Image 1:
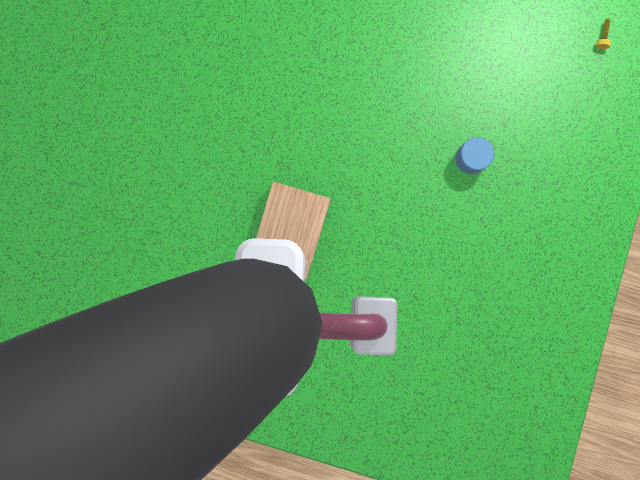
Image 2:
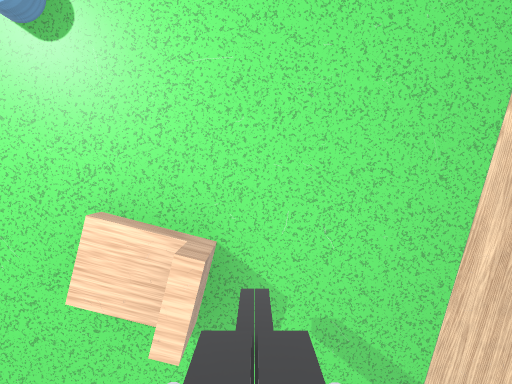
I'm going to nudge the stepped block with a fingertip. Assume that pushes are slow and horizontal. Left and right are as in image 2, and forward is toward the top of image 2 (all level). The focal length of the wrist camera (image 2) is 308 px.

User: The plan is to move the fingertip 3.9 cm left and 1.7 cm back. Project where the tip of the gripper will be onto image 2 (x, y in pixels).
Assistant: [178, 330]

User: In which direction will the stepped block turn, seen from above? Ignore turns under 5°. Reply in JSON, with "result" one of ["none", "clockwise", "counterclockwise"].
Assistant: {"result": "clockwise"}

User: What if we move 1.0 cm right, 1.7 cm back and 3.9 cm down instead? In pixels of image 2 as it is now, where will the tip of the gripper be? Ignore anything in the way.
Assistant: [271, 299]

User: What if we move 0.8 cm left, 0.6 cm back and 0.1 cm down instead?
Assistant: [239, 308]

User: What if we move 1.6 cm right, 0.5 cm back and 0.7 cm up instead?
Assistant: [287, 313]

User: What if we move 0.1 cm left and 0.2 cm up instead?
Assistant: [251, 299]
